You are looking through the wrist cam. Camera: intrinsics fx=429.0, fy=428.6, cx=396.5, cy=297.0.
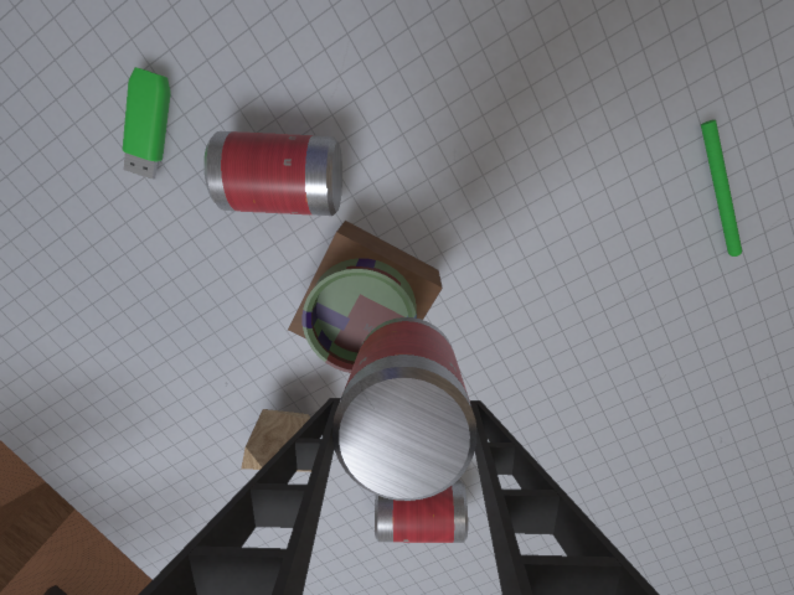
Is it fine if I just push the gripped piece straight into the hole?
No. Swing the gripped piece's rear end 9.6° to the far side, pivoting on its leading end. Move the gripped piece 20.5 mm left and 3.9 mm to the far side. Then push it straight in.
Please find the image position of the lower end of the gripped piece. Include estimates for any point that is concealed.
(406, 363)
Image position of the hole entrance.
(359, 324)
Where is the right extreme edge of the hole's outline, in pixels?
(408, 330)
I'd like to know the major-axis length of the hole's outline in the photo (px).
99
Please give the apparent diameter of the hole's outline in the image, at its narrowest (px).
89
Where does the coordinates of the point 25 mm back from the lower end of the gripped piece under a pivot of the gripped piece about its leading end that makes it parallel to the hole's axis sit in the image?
(406, 403)
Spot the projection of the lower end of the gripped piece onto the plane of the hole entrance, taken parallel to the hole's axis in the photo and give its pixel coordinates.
(406, 322)
